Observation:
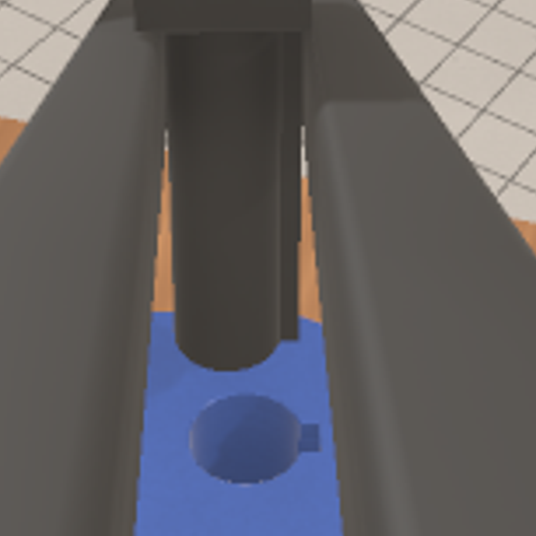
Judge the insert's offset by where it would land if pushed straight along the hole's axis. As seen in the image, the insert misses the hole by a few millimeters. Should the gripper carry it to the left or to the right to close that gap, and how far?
To the right, 1 mm

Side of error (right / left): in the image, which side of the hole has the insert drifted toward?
Left

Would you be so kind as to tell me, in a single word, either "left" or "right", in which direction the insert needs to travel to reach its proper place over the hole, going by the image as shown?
right

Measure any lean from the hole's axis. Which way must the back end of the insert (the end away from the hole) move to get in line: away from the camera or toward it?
Toward it

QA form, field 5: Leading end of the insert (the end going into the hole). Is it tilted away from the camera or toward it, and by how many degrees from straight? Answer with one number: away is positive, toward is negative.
-2.6°

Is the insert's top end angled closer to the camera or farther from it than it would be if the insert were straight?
It's angled farther from the camera.

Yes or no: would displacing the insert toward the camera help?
Yes

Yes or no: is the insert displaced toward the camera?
No
